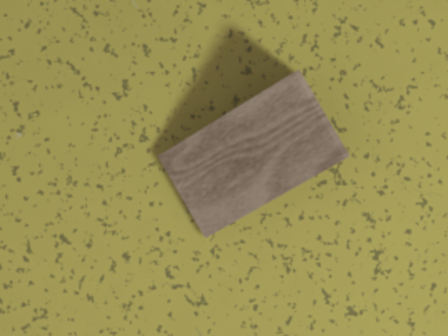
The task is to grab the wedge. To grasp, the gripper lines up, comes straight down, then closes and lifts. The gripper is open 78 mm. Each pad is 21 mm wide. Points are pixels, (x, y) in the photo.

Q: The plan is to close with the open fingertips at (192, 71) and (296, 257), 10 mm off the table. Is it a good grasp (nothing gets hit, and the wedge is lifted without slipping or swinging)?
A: Yes.
